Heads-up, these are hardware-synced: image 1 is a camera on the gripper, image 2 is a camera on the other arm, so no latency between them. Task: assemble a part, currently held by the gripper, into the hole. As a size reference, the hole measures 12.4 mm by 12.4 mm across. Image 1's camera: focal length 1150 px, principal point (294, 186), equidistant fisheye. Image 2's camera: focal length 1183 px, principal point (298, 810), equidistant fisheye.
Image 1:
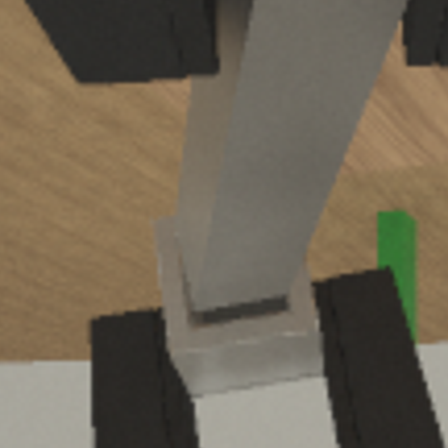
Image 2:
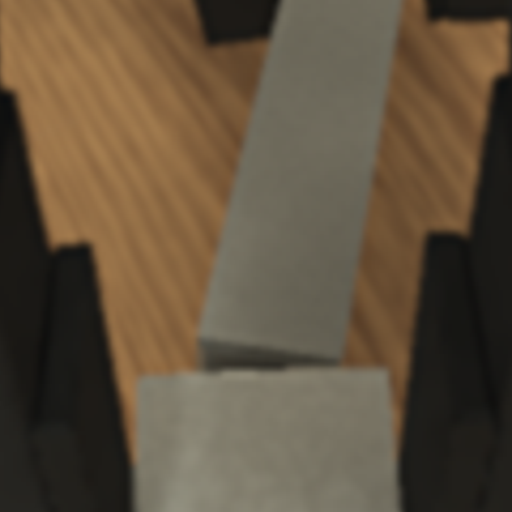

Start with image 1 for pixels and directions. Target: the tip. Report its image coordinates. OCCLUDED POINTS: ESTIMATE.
(230, 260)
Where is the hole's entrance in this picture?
(233, 272)
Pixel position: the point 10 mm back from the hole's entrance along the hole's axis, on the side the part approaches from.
(225, 243)
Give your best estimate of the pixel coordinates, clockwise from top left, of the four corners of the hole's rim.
(180, 236), (272, 220), (288, 308), (192, 325)
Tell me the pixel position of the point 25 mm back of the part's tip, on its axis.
(251, 177)
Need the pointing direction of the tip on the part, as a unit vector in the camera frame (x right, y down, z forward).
[-0.14, 0.41, 0.90]
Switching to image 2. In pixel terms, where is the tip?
(263, 393)
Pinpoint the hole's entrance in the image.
(264, 432)
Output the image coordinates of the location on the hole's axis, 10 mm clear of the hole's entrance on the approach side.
(261, 338)
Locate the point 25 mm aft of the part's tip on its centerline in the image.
(305, 184)
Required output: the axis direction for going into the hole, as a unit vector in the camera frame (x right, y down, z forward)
[0.04, 0.97, -0.23]
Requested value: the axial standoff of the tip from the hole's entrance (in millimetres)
4.1
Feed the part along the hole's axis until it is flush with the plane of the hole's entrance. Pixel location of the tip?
(265, 432)
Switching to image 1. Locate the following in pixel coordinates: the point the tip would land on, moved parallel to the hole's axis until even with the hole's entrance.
(233, 271)
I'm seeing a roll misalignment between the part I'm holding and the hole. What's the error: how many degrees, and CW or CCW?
4° CCW
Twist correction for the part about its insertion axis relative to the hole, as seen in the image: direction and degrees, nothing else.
clockwise 4°
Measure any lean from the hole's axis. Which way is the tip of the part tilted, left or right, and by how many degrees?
Left, 10 degrees
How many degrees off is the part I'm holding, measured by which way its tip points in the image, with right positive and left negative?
-10°
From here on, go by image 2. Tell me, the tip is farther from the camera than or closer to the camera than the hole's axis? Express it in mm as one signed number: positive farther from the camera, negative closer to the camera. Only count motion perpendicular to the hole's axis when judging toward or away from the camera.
0.0
